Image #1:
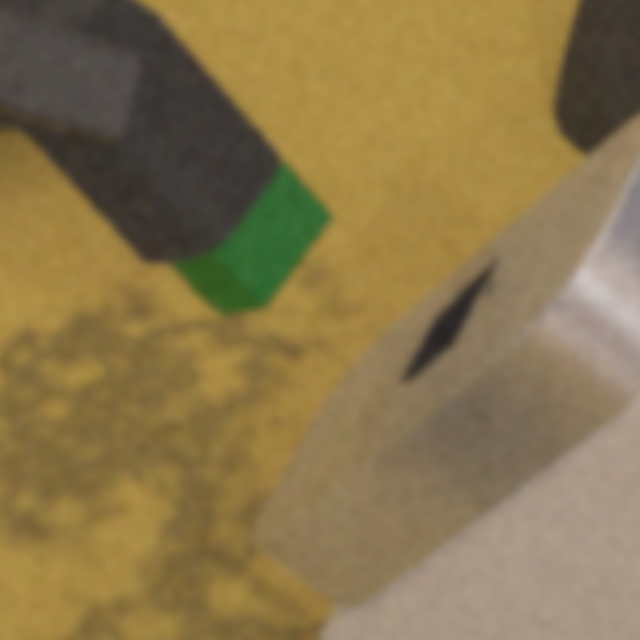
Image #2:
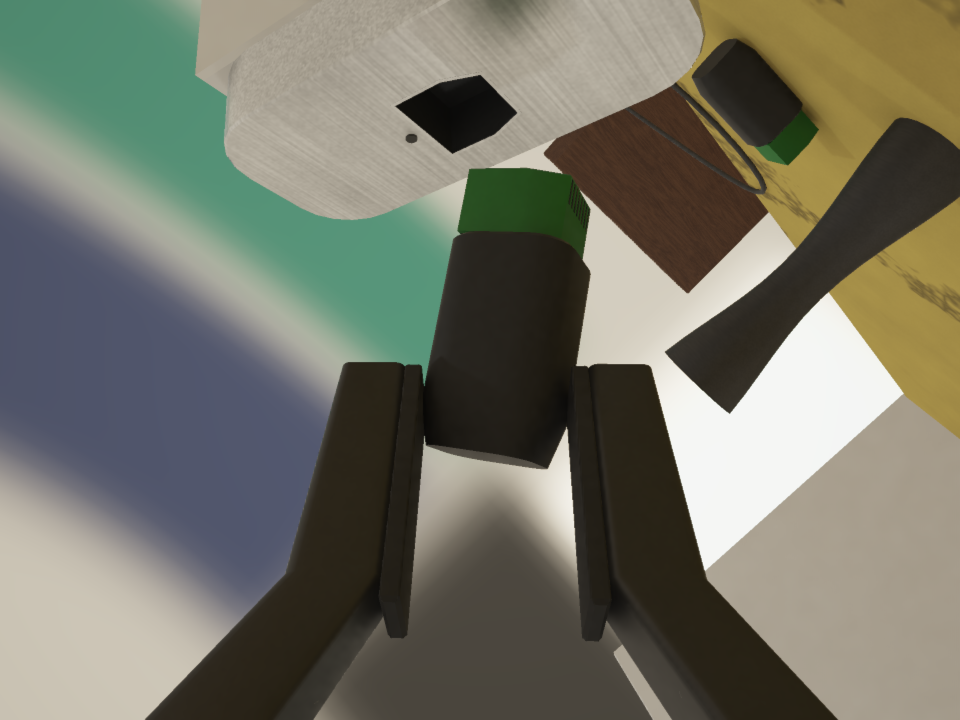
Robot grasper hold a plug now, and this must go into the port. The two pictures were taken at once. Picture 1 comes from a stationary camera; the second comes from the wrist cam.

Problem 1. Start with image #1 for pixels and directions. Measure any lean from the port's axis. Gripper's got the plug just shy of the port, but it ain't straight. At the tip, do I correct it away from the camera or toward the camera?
Toward
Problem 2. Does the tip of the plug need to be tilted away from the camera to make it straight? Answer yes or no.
no
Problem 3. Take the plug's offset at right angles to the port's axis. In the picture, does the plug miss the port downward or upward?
It misses downward in the picture.
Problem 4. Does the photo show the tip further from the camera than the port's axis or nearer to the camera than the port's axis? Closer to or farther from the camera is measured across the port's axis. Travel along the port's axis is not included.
Further
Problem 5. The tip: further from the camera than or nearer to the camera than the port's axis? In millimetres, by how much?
8.9 mm further
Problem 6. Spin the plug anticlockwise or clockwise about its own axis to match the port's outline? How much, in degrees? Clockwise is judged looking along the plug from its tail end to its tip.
12° anticlockwise
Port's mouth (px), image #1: [446, 326]
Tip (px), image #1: [266, 270]
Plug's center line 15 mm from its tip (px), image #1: [185, 179]
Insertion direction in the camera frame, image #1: [0.77, 0.58, 0.26]
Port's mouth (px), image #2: [461, 113]
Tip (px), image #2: [534, 191]
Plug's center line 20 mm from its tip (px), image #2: [510, 324]
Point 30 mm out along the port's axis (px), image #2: [472, 280]
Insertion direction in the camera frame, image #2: [-0.06, -0.93, 0.35]
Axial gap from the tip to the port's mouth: 19.6 mm
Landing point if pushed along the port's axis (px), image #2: [523, 82]
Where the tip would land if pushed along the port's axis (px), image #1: [397, 367]
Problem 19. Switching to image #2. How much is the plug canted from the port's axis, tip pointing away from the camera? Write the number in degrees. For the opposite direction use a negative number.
-9
